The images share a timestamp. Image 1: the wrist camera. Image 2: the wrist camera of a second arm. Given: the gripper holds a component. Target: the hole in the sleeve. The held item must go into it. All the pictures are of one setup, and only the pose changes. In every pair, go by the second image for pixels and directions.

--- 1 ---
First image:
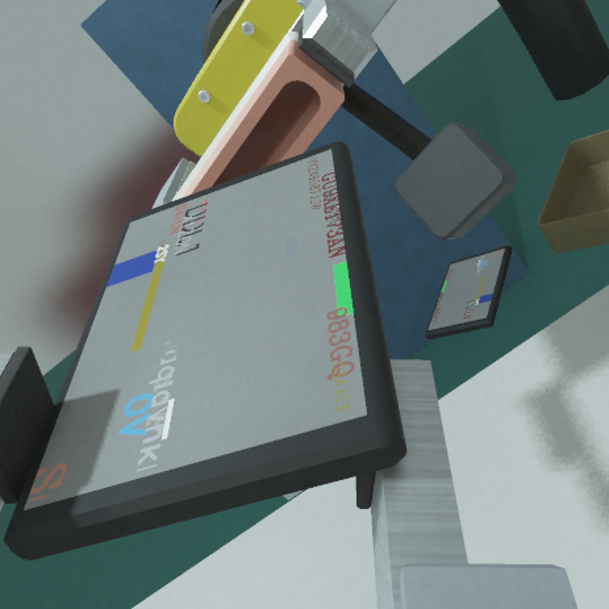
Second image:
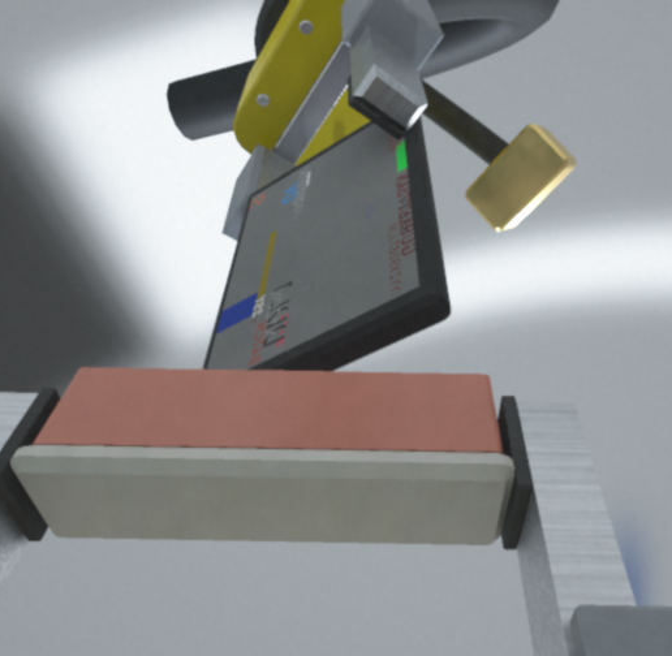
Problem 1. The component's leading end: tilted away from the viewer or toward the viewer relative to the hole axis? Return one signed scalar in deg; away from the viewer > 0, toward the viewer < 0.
4
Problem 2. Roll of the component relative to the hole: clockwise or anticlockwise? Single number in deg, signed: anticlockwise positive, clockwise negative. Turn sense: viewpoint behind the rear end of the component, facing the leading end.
-32
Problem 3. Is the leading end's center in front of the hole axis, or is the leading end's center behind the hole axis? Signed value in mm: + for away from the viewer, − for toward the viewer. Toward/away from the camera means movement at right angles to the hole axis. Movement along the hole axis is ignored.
1
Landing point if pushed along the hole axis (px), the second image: [304, 412]
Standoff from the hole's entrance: 12 mm

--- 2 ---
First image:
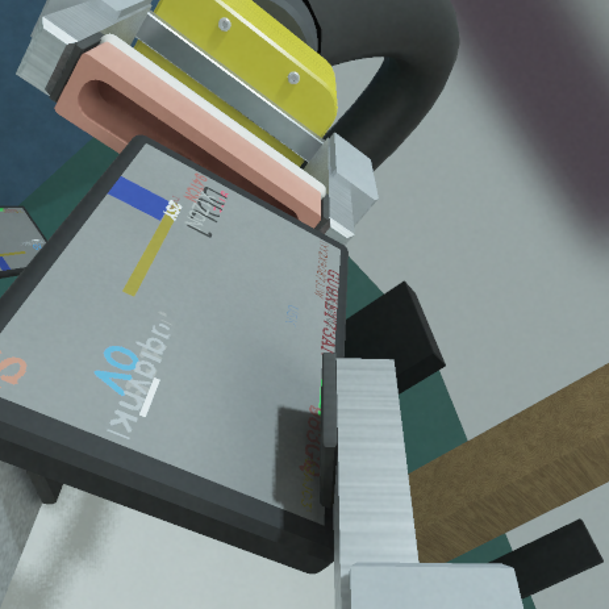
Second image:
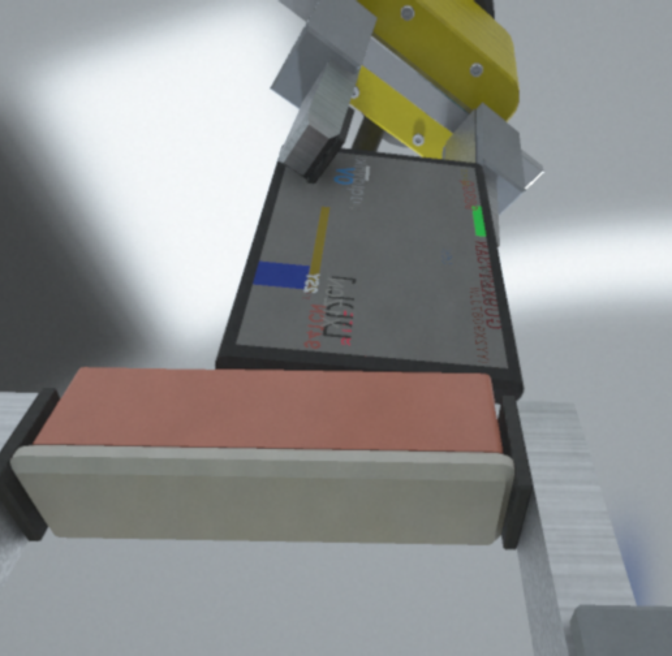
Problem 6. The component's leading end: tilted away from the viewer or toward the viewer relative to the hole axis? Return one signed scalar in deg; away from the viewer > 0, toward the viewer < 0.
5
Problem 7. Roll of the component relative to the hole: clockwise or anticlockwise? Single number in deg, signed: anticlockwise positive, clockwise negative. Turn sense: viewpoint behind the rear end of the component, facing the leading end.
6
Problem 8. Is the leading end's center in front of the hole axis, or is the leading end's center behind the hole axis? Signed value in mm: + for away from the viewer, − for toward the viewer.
1
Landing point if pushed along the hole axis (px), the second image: [369, 419]
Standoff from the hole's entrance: 10 mm

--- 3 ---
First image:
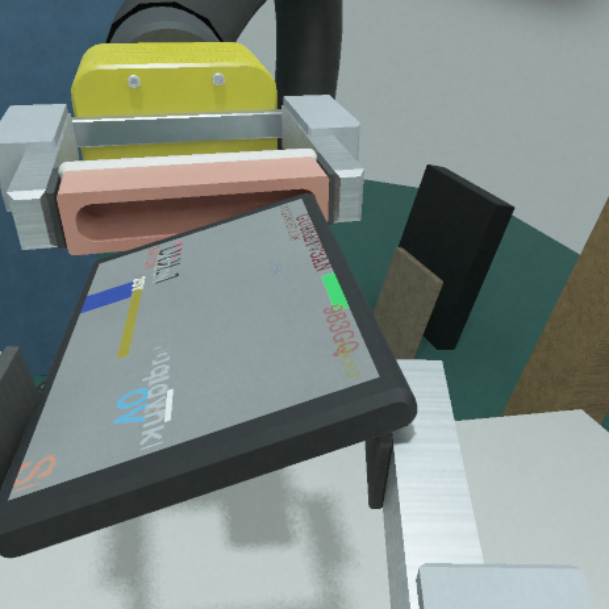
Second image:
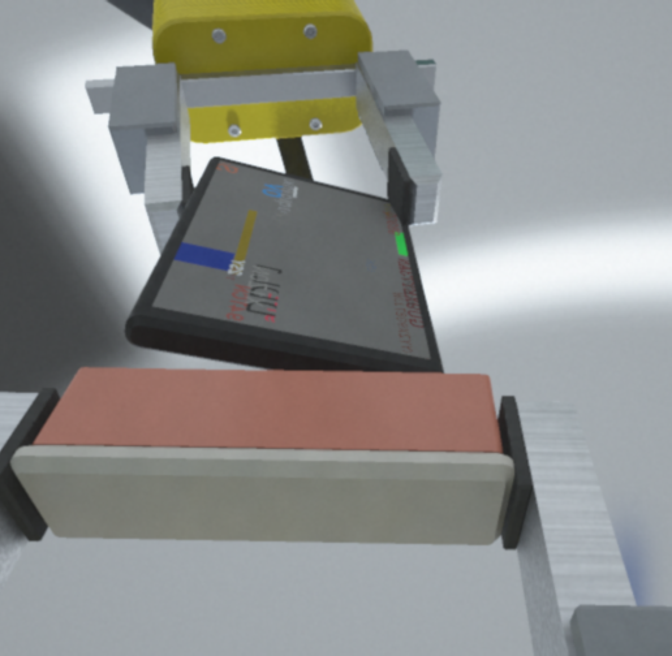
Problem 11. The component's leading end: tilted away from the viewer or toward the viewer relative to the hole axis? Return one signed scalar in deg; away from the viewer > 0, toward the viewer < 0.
-6
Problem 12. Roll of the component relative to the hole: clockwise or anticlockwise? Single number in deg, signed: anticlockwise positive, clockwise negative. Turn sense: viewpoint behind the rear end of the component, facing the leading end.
16
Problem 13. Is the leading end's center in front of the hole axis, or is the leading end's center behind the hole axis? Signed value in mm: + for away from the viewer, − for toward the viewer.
-3
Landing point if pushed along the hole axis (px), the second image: [287, 395]
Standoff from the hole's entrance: 9 mm

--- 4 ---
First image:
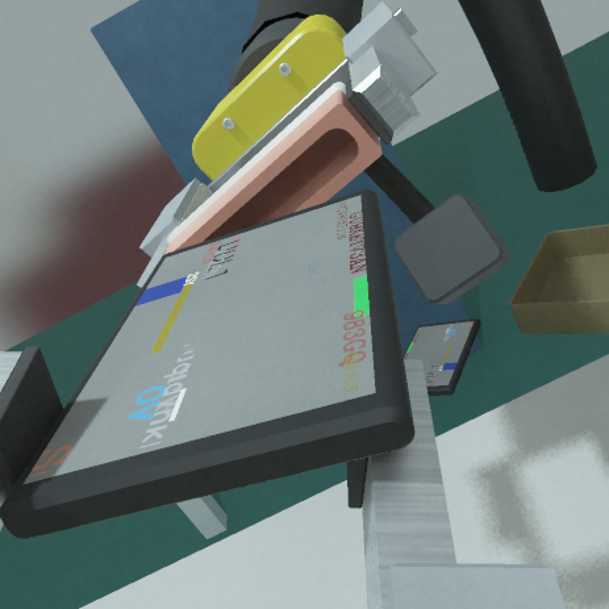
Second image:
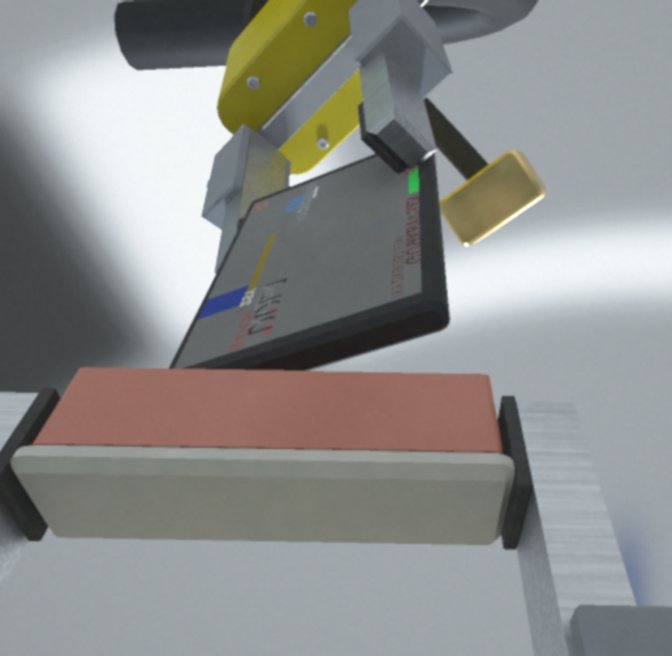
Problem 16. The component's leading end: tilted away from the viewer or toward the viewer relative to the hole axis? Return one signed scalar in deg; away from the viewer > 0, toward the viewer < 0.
-2
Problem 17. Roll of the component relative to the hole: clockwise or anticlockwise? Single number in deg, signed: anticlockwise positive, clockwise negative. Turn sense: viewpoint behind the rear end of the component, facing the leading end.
-22
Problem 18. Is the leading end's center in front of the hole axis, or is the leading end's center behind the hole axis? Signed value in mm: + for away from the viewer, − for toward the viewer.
-3
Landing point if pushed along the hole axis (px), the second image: [288, 395]
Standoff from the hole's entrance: 9 mm

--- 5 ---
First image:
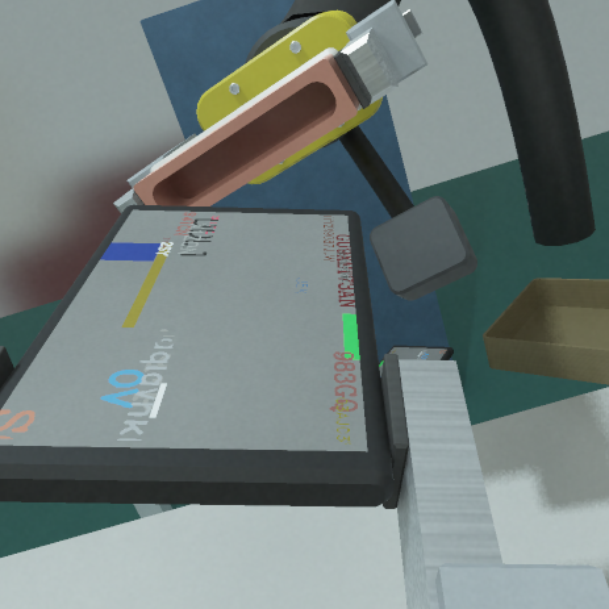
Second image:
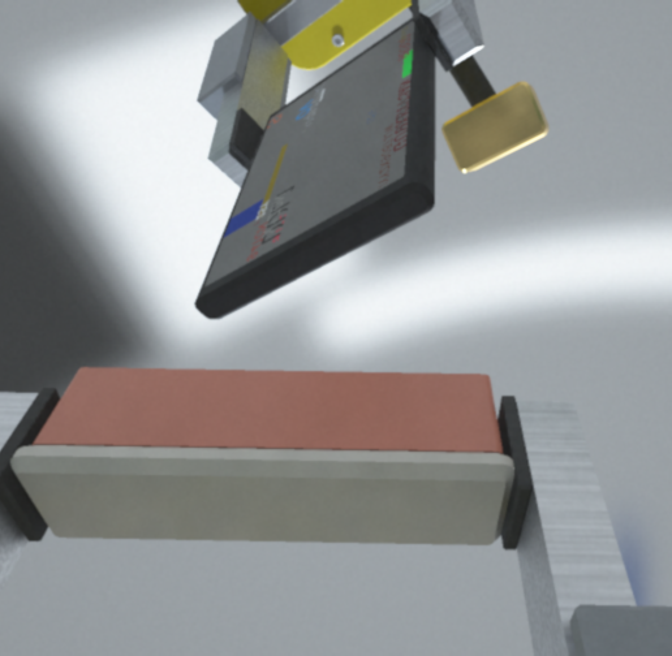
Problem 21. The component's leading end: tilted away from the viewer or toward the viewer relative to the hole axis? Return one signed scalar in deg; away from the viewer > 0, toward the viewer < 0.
8
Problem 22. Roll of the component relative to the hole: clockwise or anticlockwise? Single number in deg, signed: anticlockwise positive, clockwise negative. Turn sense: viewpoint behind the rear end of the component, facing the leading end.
-34
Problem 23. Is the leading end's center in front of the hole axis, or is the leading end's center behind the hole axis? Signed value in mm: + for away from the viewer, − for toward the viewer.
-13
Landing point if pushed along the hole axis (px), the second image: [280, 354]
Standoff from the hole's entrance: 31 mm
